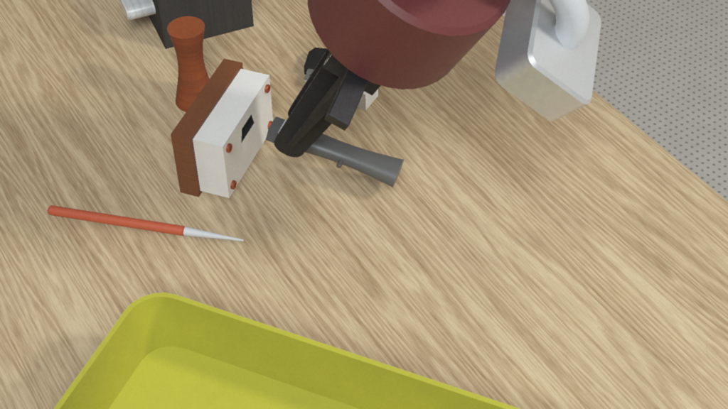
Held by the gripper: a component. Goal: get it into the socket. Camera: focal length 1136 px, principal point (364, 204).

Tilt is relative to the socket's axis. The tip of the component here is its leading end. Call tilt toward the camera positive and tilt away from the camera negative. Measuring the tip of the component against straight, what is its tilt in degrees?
+9°

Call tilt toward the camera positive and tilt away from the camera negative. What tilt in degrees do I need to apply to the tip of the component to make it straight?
-9°

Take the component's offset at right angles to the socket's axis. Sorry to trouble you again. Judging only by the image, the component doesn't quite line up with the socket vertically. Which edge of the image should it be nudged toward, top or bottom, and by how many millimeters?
Bottom, 3.3 mm

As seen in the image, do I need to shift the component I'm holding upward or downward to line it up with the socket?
downward

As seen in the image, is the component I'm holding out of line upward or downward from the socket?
upward

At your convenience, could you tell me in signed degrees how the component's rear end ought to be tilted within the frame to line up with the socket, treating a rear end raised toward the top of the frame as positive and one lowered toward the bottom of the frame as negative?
+7°

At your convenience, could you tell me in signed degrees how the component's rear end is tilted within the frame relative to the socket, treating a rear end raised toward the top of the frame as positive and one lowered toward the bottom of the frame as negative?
-7°

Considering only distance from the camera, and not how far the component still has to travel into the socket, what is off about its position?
It is too far from the camera

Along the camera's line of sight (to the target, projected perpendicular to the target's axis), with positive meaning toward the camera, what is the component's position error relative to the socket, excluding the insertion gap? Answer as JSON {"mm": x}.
{"mm": -3.2}
